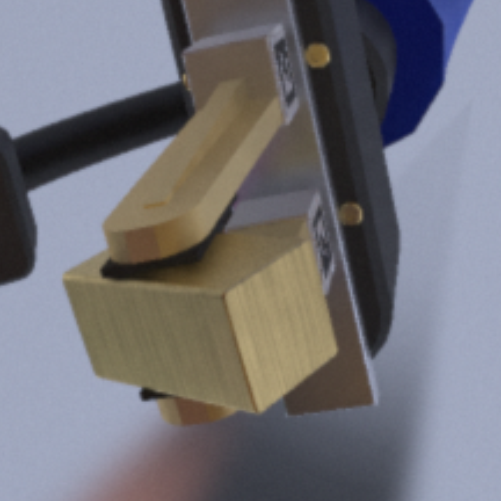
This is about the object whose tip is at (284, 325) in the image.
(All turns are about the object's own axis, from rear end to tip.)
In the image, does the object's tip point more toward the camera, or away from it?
Toward
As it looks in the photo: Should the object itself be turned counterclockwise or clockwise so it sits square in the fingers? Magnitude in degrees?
Clockwise, 1°
